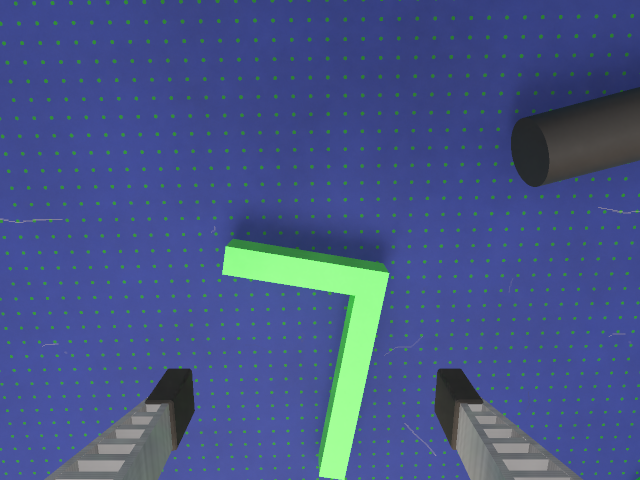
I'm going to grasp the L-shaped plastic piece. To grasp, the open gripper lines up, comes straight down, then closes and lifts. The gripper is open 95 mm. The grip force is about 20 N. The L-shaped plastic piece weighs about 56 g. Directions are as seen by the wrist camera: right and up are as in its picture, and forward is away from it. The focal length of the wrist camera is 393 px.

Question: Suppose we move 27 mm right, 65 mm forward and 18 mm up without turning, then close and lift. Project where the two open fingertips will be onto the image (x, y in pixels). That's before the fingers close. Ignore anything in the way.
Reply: [280, 314] and [449, 314]

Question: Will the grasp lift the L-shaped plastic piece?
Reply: Yes.
